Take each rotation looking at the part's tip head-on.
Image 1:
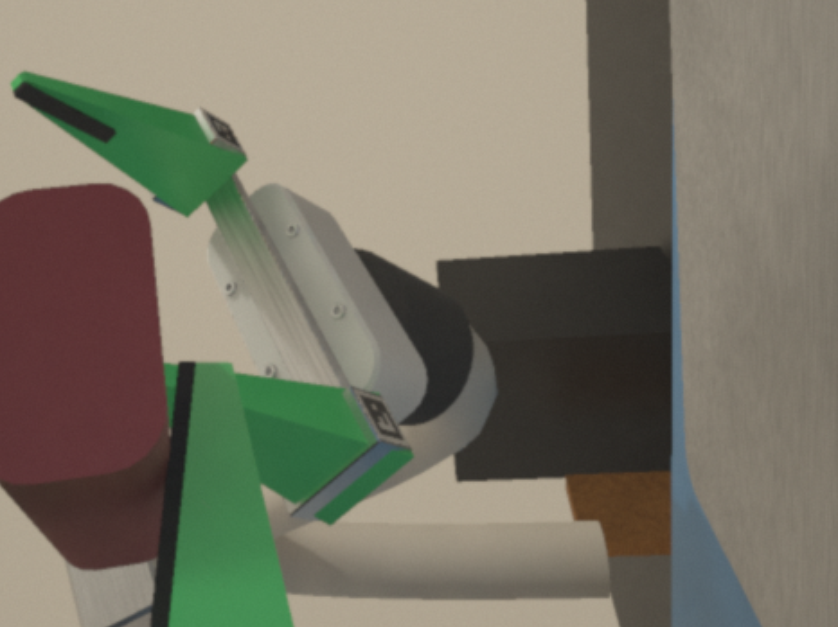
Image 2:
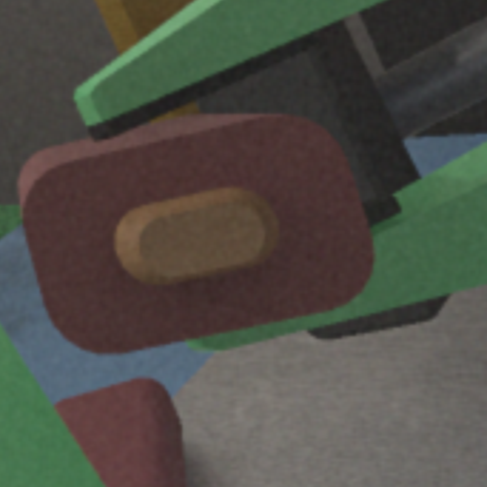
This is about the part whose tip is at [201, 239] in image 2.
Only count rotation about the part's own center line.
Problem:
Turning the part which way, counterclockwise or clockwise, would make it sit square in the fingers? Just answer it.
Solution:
Counterclockwise

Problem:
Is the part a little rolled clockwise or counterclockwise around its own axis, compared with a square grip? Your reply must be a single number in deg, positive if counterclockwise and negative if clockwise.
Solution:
-9

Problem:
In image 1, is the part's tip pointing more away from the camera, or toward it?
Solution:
Away

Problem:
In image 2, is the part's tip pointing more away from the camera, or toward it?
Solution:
Toward
